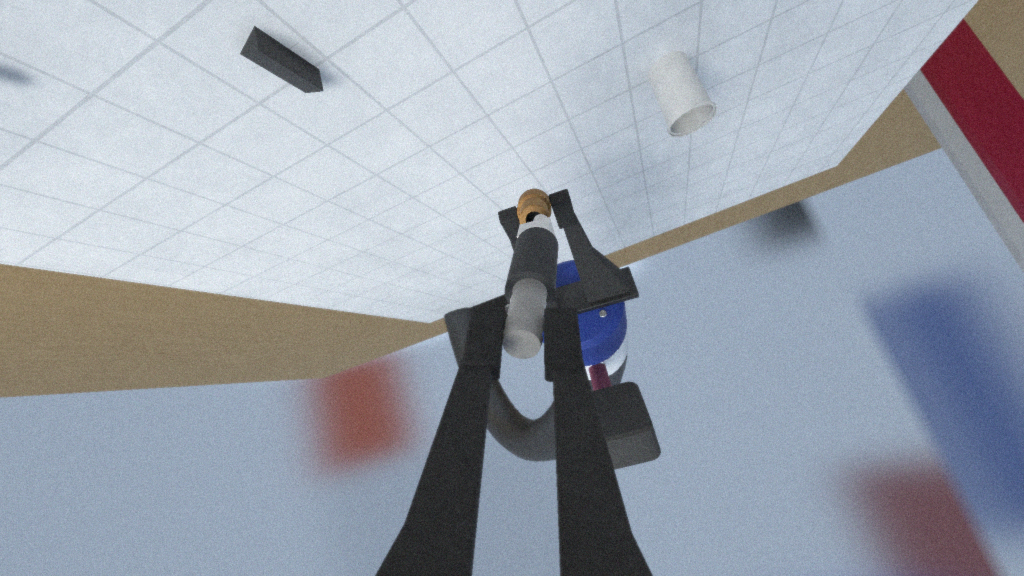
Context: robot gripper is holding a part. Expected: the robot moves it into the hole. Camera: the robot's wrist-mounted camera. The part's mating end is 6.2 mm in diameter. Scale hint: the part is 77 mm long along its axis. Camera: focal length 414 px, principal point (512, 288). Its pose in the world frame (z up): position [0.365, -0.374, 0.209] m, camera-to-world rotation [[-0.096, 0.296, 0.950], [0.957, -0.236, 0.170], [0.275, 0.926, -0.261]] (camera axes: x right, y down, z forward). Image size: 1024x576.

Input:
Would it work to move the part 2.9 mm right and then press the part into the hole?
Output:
Not yet. That move goes the wrong way. Swing the part's back end 4.5° right and 8.0° to the near side, pivoting on its leading end. Move the part 2.9 mm left. Then guide it straight in.
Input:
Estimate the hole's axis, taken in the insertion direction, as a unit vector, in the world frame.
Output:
[0.72, 0.30, -0.62]
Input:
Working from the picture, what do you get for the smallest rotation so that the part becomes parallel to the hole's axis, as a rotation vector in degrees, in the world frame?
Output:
[-2, -7, -6]
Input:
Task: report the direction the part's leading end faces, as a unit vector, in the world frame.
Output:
[0.61, 0.39, -0.69]
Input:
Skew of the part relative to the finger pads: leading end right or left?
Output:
Right
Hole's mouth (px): (534, 219)
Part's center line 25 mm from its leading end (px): (536, 249)
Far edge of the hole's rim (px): (534, 227)
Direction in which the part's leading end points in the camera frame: [0.12, -0.55, 0.82]
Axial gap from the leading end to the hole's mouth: 0.6 mm
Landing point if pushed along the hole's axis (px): (541, 220)
